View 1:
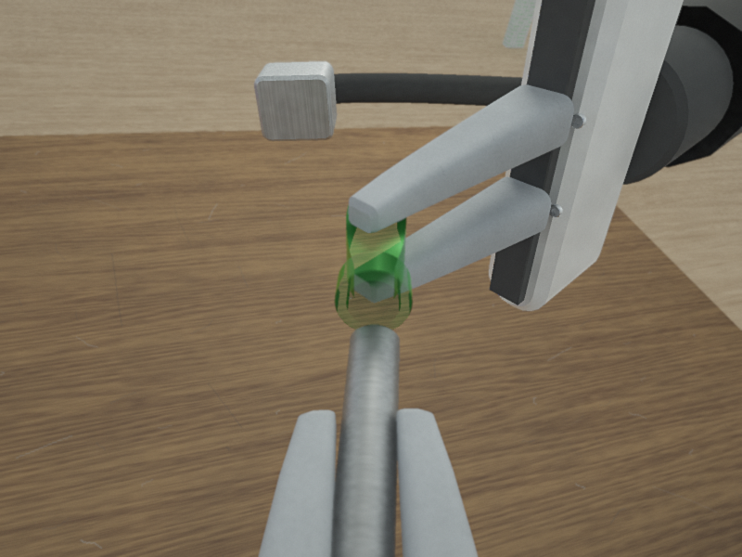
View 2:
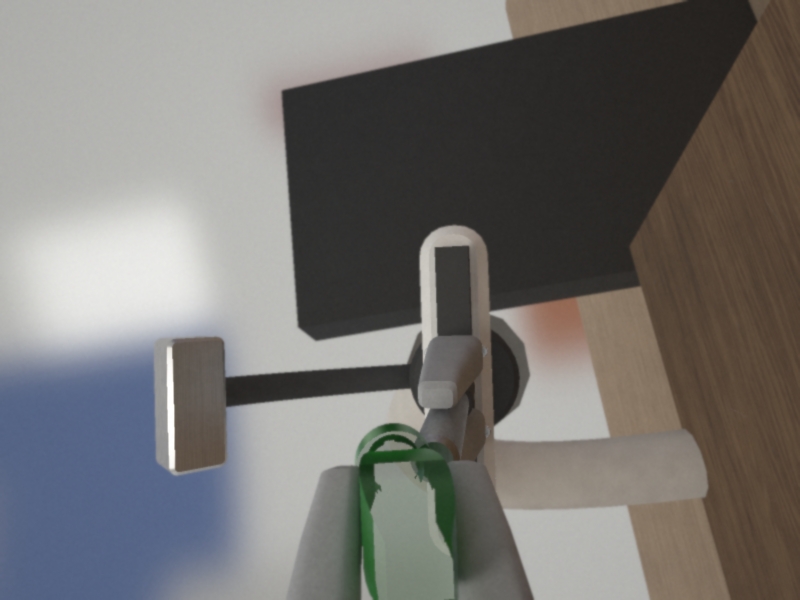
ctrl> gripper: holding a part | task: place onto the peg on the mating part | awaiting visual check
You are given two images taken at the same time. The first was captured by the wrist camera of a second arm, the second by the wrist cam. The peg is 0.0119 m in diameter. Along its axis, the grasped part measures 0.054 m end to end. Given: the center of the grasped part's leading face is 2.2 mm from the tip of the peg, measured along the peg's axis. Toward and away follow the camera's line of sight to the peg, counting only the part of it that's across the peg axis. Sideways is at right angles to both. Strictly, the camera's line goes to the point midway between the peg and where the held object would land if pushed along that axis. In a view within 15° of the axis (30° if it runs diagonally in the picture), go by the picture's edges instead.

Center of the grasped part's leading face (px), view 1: [373, 303]
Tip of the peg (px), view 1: [375, 336]
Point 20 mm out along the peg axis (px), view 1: [379, 275]
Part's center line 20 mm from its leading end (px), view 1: [375, 259]
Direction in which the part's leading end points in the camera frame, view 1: [-0.03, 0.54, -0.84]
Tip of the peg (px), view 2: [434, 460]
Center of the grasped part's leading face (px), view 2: [393, 461]
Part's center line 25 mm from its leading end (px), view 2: [402, 499]
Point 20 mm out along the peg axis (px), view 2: [424, 493]
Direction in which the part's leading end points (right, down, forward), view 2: [-0.08, 0.00, 1.00]
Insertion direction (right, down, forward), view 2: [0.15, -0.04, 0.99]
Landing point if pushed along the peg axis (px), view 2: [394, 458]
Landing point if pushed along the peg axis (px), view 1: [372, 310]
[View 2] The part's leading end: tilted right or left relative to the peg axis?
Left
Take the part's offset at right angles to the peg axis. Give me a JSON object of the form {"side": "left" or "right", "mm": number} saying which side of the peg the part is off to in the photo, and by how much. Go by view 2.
{"side": "left", "mm": 8.8}
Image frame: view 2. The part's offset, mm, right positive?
-8.8 mm
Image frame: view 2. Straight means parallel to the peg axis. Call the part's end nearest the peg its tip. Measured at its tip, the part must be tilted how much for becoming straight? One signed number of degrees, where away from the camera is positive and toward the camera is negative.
-7°
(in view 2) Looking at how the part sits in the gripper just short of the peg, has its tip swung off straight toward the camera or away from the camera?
Its tip has swung 7° away from the camera.
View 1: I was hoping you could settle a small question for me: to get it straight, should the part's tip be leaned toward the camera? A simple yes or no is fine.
No
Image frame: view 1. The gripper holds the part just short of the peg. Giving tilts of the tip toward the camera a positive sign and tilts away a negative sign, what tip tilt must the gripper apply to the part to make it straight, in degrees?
-14°
